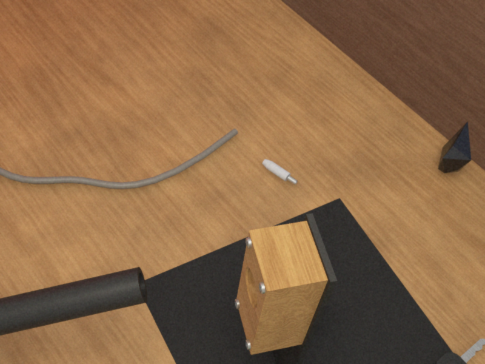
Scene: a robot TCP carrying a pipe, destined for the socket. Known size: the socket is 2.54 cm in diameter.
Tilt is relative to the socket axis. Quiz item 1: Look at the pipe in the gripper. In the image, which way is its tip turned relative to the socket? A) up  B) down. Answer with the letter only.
A
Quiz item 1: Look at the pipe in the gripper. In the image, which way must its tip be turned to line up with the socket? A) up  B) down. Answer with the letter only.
B
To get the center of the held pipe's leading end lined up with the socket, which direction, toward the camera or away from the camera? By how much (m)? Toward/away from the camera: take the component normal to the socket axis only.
Unclear from this view: probably between 0.0350 m toward and 0.0220 m toward. I'd look again from closer, or from another side.
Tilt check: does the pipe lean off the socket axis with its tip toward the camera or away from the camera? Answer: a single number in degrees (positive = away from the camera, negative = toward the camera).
-14
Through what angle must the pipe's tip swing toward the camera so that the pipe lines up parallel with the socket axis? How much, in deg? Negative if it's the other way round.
-14
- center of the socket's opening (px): (251, 288)
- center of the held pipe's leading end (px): (142, 284)
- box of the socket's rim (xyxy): [245, 268, 256, 307]
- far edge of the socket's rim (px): (247, 288)
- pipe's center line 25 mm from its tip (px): (105, 293)
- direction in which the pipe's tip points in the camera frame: [0.97, -0.22, -0.01]
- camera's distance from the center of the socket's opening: 43.9 cm
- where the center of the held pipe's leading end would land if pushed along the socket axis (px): (240, 267)
